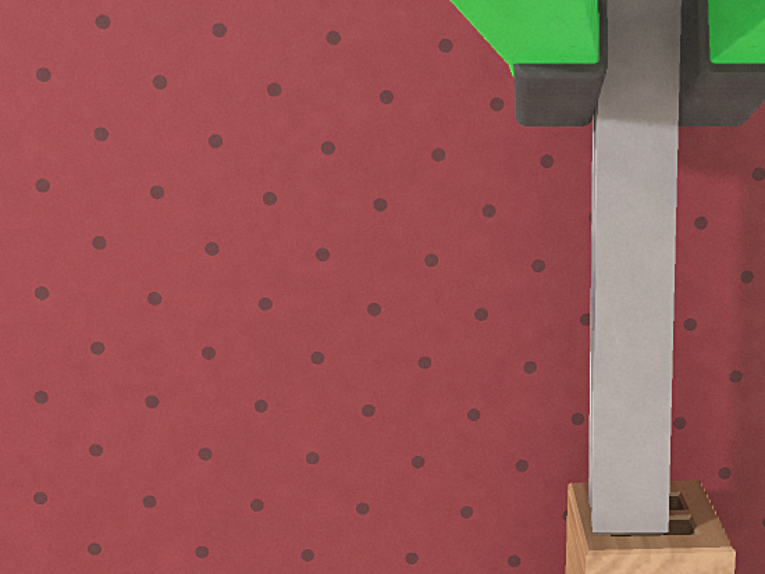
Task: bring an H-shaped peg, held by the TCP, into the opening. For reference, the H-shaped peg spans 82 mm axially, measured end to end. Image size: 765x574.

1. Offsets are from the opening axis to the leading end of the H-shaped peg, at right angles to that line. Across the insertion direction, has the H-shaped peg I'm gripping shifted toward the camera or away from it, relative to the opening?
It has shifted toward the camera.
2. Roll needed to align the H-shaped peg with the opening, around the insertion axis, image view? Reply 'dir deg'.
ccw 5
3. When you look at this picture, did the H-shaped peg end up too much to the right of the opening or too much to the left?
left
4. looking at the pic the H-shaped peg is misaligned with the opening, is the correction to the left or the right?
to the right
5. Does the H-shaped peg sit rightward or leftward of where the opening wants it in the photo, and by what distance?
Leftward, 2.5 mm
